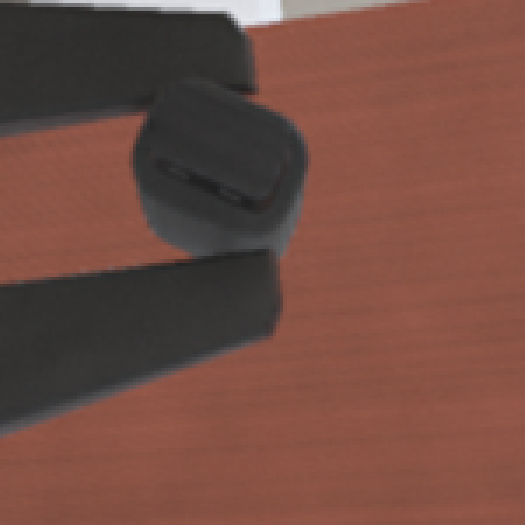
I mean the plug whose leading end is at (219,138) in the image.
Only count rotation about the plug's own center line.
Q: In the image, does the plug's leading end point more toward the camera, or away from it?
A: toward
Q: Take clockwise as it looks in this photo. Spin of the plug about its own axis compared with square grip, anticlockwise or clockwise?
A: clockwise
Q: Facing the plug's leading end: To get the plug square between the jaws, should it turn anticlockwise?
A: yes
